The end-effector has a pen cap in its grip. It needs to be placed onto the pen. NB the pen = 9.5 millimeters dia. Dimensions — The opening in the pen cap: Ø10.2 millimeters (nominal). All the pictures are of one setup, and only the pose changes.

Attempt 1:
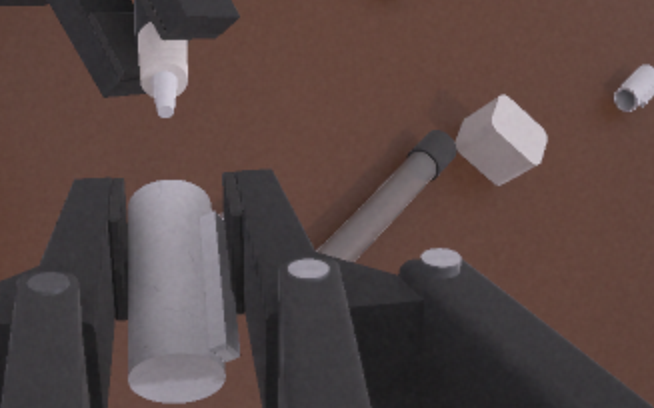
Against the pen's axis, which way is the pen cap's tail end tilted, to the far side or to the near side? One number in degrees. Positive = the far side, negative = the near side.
0.0
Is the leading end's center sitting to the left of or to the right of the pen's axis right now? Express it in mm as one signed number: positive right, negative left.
-0.1
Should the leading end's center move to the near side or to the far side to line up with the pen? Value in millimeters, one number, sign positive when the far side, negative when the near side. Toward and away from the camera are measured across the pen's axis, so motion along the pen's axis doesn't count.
-0.3
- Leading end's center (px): (169, 207)
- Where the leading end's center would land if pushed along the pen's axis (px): (165, 113)

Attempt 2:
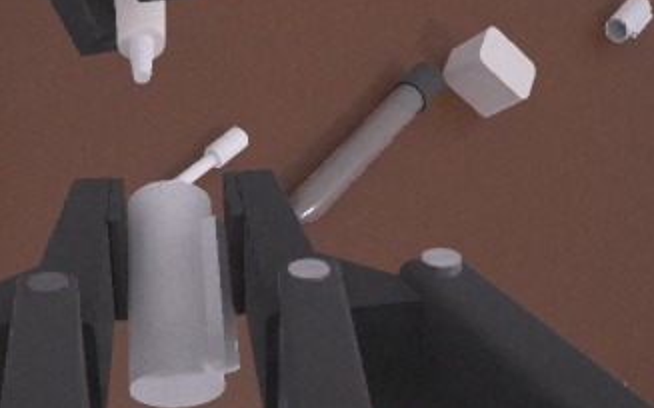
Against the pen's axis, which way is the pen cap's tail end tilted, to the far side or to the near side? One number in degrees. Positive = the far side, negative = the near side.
0.0
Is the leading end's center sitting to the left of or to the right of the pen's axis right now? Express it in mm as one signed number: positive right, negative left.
3.7
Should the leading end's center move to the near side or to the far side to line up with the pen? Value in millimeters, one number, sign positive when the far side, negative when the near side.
-2.2
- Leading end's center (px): (169, 204)
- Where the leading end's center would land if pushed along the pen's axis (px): (163, 85)

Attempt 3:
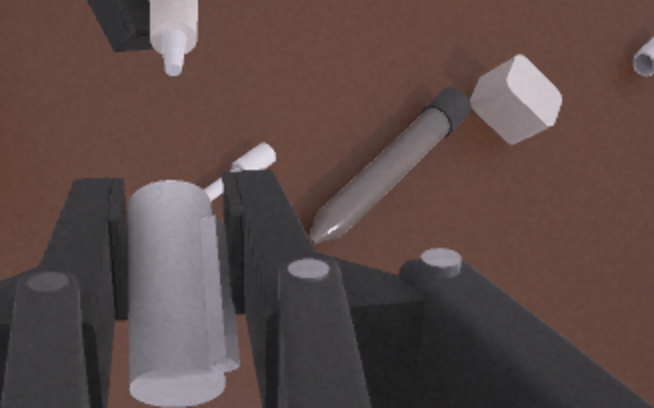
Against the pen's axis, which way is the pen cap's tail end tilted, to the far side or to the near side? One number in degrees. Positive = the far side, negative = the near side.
1.6
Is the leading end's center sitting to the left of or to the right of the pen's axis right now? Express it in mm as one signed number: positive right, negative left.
-0.5
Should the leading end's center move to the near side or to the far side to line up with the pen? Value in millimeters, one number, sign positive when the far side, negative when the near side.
-1.7
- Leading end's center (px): (169, 204)
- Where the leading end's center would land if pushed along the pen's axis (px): (170, 77)

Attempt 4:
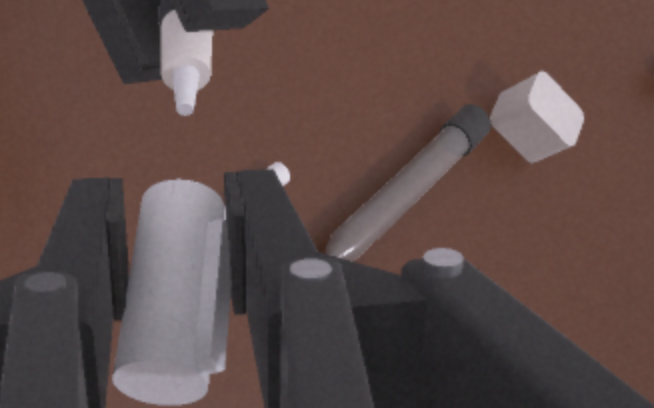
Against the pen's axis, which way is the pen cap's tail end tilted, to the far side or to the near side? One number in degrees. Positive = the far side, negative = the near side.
-0.9
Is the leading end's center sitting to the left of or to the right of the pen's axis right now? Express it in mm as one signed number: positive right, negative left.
0.1
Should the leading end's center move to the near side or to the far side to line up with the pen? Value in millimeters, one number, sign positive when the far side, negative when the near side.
-2.5
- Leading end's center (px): (183, 205)
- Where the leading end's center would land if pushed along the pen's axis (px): (185, 119)
